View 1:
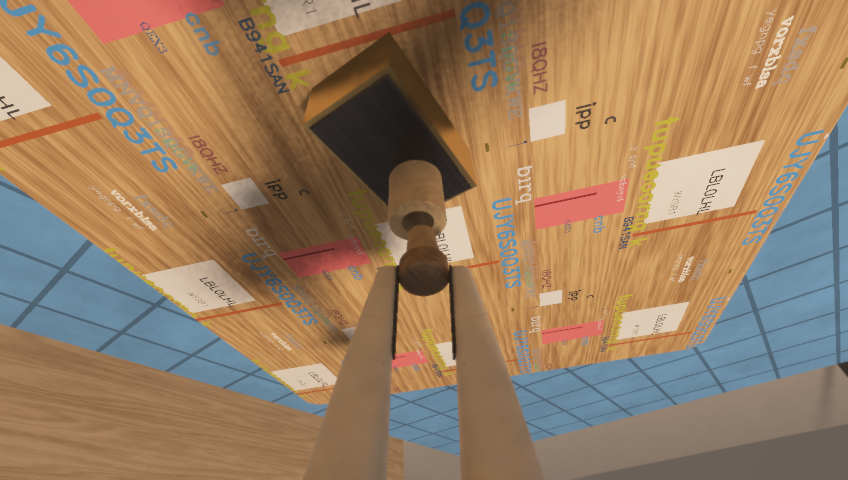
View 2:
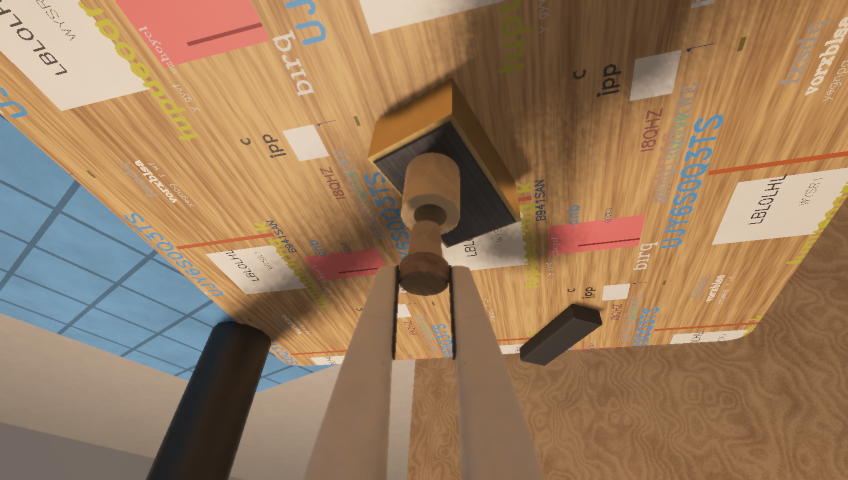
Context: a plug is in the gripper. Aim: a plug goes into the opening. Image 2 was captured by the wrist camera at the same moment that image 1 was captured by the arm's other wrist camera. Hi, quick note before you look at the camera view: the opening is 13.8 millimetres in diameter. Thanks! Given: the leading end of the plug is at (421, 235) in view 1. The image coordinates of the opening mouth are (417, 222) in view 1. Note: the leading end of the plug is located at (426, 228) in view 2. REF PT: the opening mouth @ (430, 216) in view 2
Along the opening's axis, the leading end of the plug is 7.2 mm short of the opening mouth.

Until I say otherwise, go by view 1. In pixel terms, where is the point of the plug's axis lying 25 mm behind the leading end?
(424, 280)

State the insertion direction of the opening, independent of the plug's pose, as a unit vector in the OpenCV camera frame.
[-0.05, -0.75, 0.66]

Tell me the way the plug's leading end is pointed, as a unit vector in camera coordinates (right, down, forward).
[-0.05, -0.65, 0.76]

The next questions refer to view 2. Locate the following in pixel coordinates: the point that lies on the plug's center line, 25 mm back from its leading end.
(423, 284)

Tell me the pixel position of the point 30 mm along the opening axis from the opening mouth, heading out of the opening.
(426, 275)

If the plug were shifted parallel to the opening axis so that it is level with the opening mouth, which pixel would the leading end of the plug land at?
(427, 216)

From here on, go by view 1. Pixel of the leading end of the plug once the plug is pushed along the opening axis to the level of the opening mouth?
(420, 222)

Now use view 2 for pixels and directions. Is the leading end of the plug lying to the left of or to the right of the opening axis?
Left

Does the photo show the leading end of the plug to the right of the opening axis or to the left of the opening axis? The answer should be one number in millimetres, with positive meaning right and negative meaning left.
-1

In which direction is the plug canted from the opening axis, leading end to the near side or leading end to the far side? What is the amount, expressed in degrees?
Near side, 8 degrees

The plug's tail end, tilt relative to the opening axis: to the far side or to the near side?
Far side

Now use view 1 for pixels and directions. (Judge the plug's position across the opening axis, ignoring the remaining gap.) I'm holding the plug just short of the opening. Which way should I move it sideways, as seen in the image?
Left.

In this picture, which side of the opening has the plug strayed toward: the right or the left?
It has strayed toward the right.
